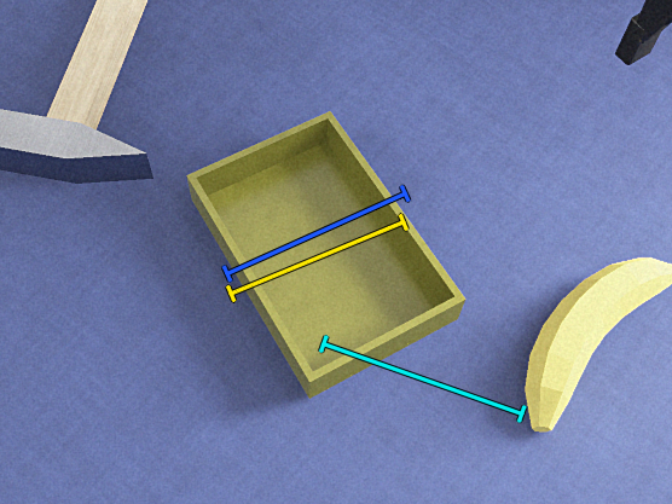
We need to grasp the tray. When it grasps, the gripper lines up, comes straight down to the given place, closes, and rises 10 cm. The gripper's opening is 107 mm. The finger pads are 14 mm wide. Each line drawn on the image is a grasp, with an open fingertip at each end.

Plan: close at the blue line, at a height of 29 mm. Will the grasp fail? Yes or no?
Yes
